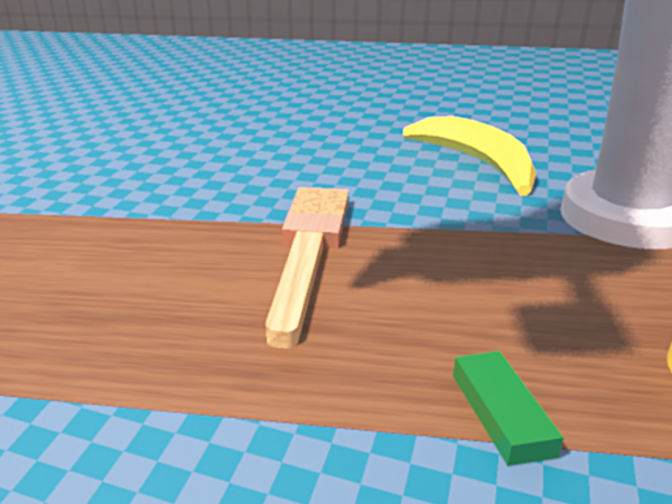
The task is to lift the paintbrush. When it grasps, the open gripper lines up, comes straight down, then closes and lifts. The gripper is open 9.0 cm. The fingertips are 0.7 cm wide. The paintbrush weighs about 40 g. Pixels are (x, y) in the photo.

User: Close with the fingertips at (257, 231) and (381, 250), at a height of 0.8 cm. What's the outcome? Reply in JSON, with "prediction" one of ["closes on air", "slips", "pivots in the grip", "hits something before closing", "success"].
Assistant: {"prediction": "success"}
